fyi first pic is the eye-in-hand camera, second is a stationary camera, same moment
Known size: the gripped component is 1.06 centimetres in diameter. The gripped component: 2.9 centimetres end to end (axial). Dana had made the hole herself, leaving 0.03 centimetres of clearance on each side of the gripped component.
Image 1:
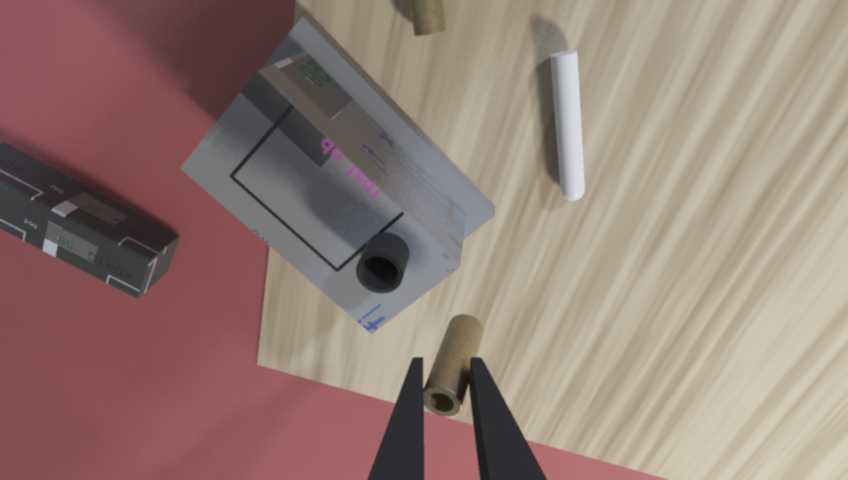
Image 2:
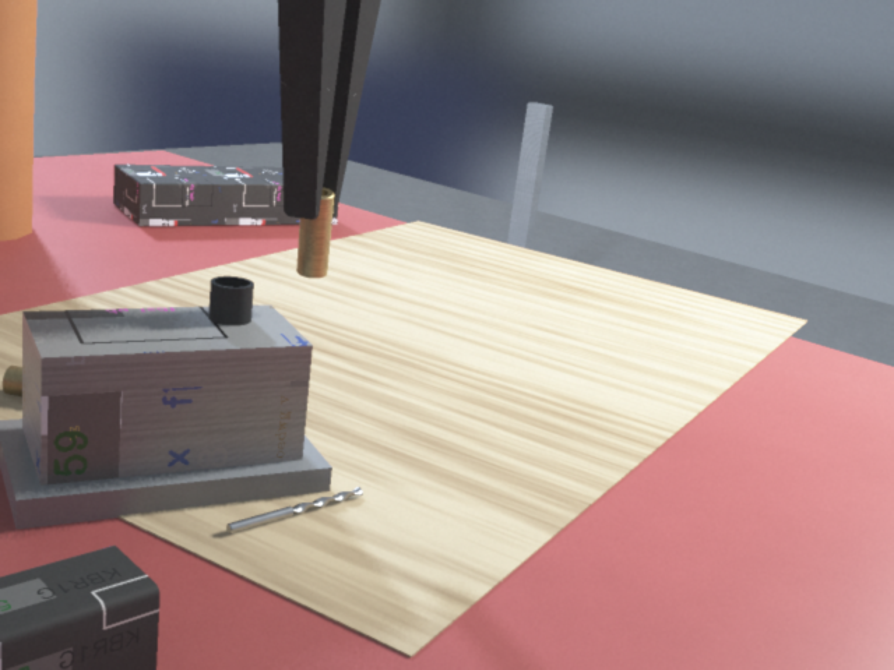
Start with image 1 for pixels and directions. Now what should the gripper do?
Swing the gripped component's rear end 8° right and 5° toward the camera, pivoting on its tip. Move the gripped component 28 mm left and 11 mm toward the camera. Then slide it straight in.
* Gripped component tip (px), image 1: (466, 328)
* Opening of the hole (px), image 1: (379, 273)
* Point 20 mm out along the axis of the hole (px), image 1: (363, 314)
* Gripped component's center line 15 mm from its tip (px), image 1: (454, 363)
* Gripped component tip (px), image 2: (312, 271)
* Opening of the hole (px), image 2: (232, 282)
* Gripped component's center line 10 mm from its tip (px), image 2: (314, 244)
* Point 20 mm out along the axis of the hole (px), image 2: (236, 221)
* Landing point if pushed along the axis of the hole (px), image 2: (311, 274)
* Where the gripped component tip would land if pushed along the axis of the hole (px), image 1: (466, 326)
